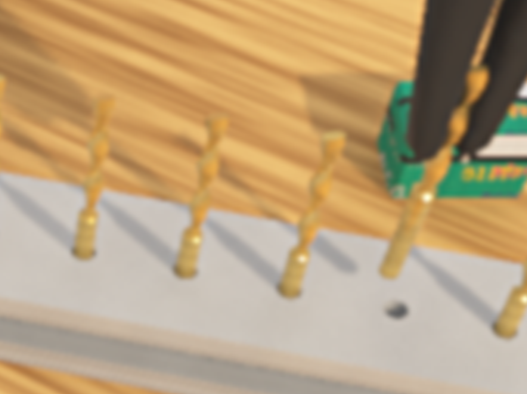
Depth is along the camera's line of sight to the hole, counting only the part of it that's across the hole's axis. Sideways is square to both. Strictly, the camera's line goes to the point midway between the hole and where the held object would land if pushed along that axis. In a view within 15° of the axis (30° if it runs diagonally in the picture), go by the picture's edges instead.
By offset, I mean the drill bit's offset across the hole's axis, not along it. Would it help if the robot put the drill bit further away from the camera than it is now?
No
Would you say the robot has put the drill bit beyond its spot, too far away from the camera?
Yes
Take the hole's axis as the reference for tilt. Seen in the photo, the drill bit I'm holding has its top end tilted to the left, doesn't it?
No
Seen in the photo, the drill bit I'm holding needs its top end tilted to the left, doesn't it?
Yes
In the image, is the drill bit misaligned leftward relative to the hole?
Yes
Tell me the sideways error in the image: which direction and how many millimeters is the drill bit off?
Left, 3.6 mm
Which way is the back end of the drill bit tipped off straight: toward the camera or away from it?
The back end is tipped toward the camera.
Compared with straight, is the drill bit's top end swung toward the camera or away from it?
The top end is swung toward the camera.
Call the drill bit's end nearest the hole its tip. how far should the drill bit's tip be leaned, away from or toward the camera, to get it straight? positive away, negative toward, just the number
-4°
